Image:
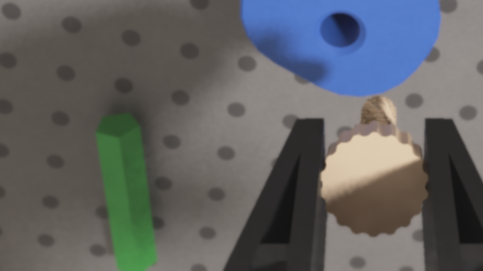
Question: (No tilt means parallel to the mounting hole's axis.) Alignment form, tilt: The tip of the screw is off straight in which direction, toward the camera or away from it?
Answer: The tip is off straight by 20.4° away from the camera.

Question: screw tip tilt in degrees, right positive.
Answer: 1.8

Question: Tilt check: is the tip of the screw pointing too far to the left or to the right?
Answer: right

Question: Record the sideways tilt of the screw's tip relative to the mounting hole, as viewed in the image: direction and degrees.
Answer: Right, 1.8°

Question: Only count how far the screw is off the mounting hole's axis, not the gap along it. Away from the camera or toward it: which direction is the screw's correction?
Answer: Toward the camera.

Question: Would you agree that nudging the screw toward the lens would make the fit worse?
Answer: No

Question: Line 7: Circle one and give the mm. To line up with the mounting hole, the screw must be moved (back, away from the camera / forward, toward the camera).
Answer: Forward, toward the camera, 2 mm

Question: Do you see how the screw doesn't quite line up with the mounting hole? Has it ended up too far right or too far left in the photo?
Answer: It's ended up too far right.
